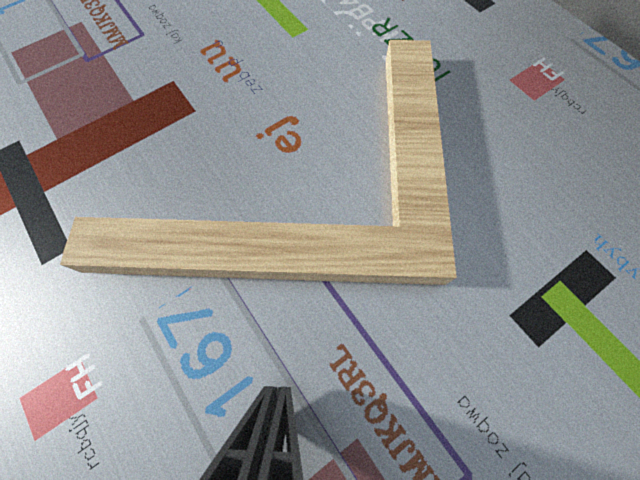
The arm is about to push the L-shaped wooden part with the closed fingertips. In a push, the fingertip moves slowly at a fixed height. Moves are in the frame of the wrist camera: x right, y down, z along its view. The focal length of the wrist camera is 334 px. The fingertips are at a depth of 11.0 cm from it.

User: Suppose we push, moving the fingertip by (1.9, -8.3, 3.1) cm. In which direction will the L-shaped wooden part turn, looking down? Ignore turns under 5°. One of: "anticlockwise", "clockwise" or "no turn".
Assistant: no turn

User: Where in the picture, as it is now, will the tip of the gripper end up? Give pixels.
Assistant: (331, 172)

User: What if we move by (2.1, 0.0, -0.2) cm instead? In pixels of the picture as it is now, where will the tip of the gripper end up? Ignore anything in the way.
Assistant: (342, 408)
